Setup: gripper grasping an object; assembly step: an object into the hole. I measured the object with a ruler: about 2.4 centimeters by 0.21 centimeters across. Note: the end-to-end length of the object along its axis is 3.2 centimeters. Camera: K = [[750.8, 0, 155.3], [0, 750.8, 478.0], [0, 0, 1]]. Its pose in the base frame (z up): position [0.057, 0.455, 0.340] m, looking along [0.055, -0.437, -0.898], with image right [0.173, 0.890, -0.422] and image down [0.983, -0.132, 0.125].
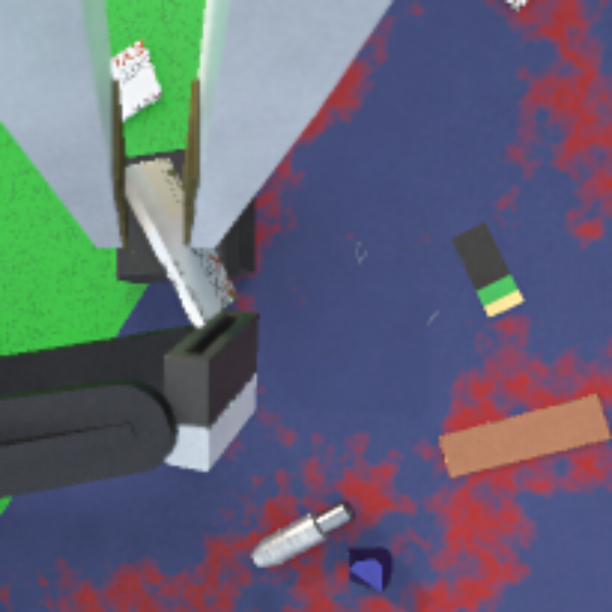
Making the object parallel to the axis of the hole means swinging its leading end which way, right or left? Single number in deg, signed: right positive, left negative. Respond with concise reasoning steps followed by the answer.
Leading end at [218, 312]
30 mm back along its center line: [147, 174]
If it were straight, that would be at [220, 153]
The difference has a component of 74.4 px left
At about 5.26 px/mm, that's 74.4 / 5.26 = 14.1 mm
Its tail end leans asin(14.1 / 30) = 28° that way, so its leading end points right
Final answer: -28
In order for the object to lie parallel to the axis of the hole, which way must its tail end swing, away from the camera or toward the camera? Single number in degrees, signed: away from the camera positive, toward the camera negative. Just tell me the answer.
-13
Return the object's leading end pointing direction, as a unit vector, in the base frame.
[0.93, 0.21, -0.30]
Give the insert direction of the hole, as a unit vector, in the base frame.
[0.88, -0.31, -0.35]
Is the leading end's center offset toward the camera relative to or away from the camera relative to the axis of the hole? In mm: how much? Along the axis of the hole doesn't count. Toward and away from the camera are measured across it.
1.7 mm away
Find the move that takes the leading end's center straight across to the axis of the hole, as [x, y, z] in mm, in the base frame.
[0.6, -0.2, 1.7]
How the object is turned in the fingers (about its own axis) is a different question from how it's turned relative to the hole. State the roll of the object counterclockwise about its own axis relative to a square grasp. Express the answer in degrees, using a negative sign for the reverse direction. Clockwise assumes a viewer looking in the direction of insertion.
-24
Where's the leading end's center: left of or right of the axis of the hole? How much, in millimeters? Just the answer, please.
0.7 mm right
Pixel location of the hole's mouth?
[214, 332]
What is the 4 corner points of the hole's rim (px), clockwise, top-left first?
[185, 351], [228, 313], [240, 315], [199, 353]
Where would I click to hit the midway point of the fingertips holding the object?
[155, 212]
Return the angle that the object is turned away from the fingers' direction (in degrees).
77
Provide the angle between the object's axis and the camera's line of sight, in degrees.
86
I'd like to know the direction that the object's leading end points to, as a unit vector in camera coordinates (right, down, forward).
[0.48, 0.85, 0.23]
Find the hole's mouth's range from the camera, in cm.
15.7 cm
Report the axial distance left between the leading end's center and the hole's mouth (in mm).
3.7
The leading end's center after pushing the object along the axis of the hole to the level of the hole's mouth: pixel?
[217, 329]
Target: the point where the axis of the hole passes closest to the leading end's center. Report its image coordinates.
[214, 314]
